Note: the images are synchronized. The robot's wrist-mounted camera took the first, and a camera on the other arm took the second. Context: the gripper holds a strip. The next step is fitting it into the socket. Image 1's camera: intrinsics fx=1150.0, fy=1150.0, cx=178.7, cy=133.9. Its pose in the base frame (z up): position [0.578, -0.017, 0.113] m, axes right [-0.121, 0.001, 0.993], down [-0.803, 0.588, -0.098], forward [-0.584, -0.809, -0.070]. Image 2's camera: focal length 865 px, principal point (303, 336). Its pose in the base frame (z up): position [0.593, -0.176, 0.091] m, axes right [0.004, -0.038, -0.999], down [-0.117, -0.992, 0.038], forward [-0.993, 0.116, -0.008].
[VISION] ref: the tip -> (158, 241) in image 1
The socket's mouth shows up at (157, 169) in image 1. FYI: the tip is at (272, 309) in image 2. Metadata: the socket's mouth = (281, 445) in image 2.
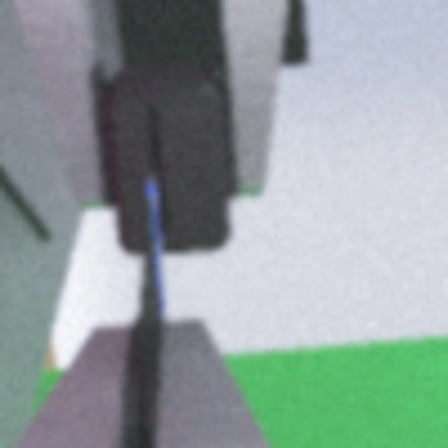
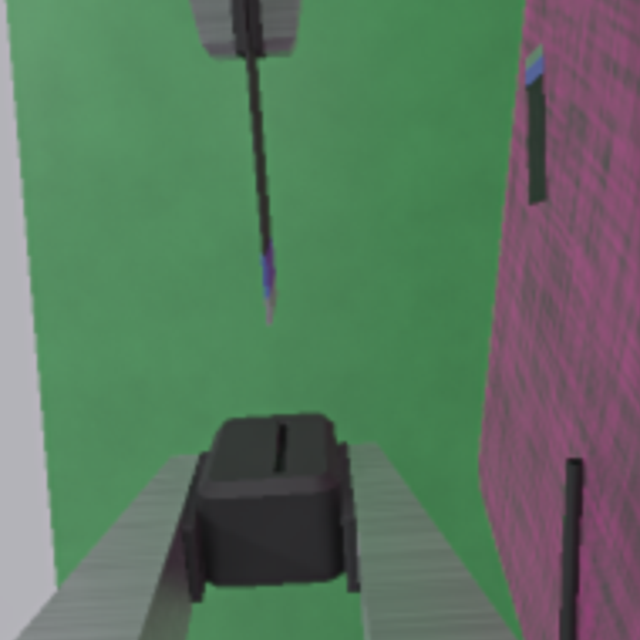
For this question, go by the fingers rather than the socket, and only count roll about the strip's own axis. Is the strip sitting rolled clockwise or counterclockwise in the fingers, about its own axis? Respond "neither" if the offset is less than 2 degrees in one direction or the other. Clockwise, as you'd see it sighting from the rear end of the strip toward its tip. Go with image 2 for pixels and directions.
neither
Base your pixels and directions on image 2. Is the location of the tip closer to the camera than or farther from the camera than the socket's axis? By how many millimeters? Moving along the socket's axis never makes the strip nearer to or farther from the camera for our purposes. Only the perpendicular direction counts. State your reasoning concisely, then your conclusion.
Image 2: tip at (272, 309), socket at (281, 445)
Image 1: tip at (158, 241), socket at (157, 169)
Let g be the gap along the axis, d the offset away from image 2's camera, and s the offset to the right in image 2
s ≈ 0.3 mm
In image 2 it looks 21.6 mm out along the axis: 0.94 g + 0.35 d = 21.6
In image 1 it looks 11.4 mm out along the axis: 0.3 g + 0.93 d + 0.21 s = 11.4
Solving: g = 21.0 mm, d = 5.4 mm
=> 5.4 mm farther
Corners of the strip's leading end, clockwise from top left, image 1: (149, 177), (154, 176), (166, 304), (162, 304)
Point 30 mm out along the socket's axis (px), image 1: (153, 229)
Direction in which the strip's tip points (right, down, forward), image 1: [0.00, -0.27, 0.96]
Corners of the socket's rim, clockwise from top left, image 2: (279, 421), (287, 421), (283, 472), (274, 472)
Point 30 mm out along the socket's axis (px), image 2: (266, 258)
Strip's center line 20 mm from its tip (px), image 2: (262, 182)
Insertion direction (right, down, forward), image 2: [0.07, 0.97, 0.23]
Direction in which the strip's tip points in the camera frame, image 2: [0.07, 0.97, 0.23]
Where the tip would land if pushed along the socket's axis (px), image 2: (282, 433)
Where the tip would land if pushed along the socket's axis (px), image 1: (160, 198)
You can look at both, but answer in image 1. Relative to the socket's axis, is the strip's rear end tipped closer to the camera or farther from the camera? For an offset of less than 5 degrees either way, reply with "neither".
neither
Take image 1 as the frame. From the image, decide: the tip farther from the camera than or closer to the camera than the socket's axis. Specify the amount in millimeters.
5.3 mm farther
